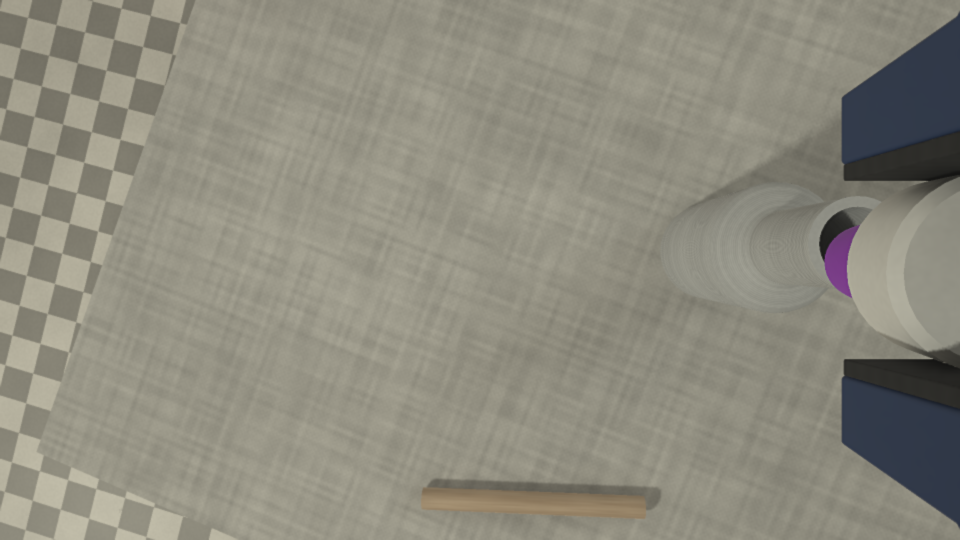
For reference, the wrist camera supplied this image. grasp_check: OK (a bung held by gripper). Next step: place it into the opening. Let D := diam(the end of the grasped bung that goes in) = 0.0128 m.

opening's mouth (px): (857, 243)
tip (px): (864, 262)
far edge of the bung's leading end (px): (906, 261)
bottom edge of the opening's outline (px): (858, 280)
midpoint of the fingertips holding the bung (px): (954, 270)
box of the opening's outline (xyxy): [819, 207, 895, 279]
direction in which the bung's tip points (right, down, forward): [0.22, -0.04, 0.97]

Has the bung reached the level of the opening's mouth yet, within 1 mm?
no

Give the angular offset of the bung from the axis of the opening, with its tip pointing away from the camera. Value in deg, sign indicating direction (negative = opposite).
+7.8

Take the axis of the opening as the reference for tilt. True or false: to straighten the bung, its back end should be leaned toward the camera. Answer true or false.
false

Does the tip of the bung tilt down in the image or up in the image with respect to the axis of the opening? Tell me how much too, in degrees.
up, 1.2°

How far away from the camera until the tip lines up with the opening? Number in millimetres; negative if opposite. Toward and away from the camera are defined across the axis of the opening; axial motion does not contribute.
+15.4

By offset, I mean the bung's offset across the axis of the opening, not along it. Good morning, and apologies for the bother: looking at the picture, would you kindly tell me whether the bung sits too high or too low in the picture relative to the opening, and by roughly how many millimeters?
Too low, by 3.0 mm

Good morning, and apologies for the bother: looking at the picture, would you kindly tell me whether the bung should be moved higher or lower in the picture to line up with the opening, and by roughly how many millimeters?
Higher, by 3.0 mm
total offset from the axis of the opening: 15.7 mm
